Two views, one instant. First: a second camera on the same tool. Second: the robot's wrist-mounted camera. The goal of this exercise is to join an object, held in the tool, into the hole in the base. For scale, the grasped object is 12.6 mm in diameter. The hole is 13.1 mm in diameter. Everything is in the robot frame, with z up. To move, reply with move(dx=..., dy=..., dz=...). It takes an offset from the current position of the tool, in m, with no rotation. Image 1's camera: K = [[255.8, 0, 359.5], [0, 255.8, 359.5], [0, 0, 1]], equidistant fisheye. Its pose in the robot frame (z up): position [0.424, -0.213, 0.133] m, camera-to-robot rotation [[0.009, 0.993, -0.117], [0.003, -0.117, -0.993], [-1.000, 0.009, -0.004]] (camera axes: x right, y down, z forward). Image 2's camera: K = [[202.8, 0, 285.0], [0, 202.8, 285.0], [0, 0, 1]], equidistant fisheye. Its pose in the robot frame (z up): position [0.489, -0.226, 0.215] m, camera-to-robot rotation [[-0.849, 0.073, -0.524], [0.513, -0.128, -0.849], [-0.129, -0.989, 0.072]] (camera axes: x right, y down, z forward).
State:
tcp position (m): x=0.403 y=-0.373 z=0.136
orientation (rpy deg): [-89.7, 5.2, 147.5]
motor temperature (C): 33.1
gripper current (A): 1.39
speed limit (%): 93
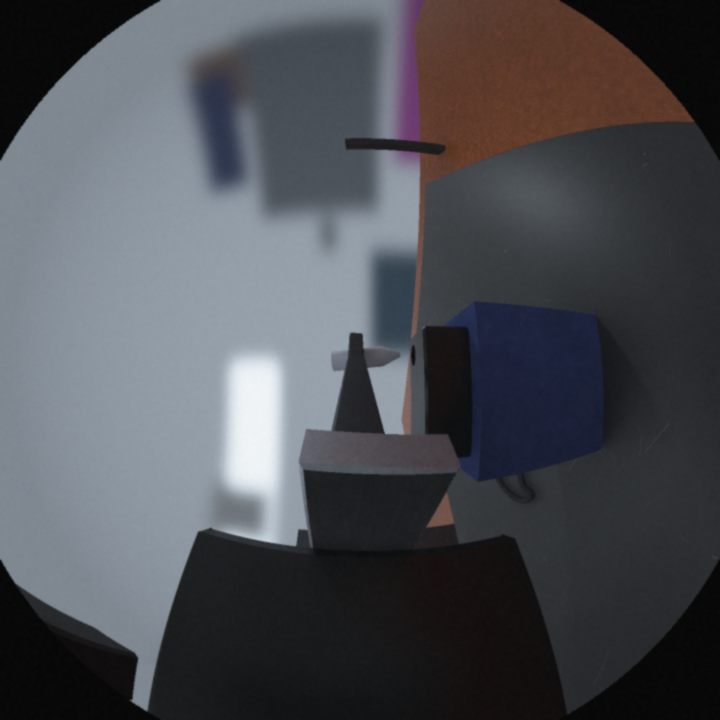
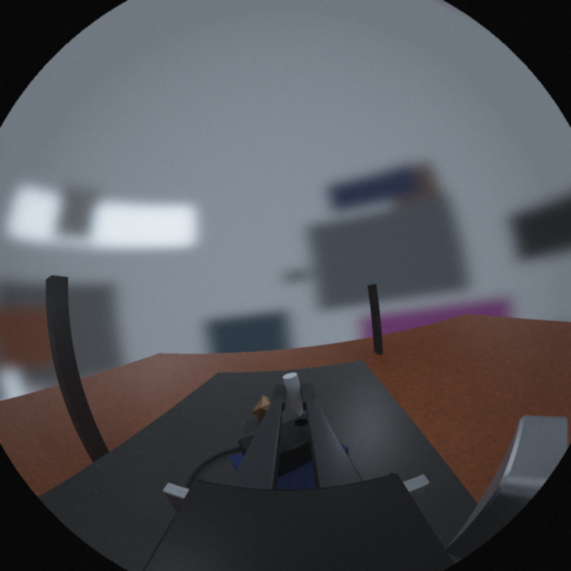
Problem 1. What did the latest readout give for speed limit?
93%
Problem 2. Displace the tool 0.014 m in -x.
move(dx=-0.014, dy=0.000, dz=0.000)
